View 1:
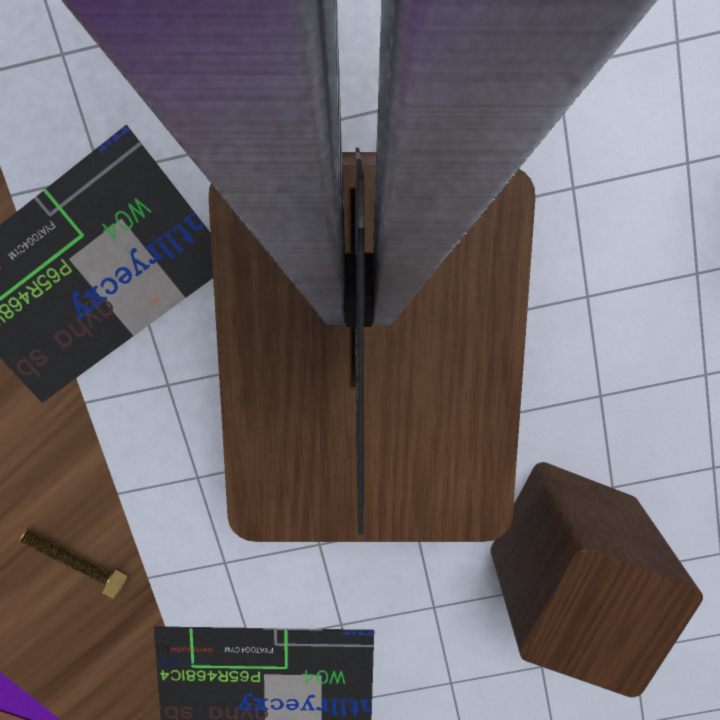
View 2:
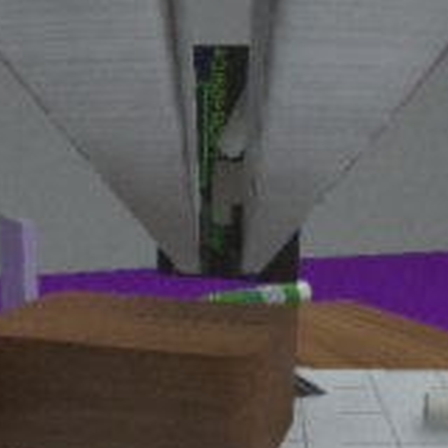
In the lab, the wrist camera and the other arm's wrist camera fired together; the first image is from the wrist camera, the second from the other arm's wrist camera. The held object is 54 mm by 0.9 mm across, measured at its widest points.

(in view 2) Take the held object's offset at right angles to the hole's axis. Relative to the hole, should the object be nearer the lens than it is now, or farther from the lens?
Farther
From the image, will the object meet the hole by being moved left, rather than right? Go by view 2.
Yes
